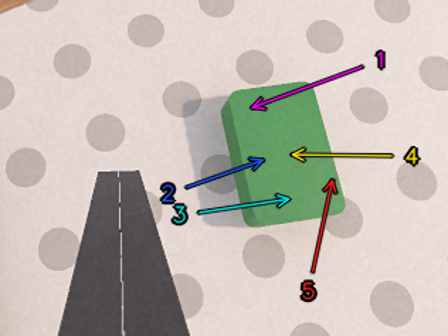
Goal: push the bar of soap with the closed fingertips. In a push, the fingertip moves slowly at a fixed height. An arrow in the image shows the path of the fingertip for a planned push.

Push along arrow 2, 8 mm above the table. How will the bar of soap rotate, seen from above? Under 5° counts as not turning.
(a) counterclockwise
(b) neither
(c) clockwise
b
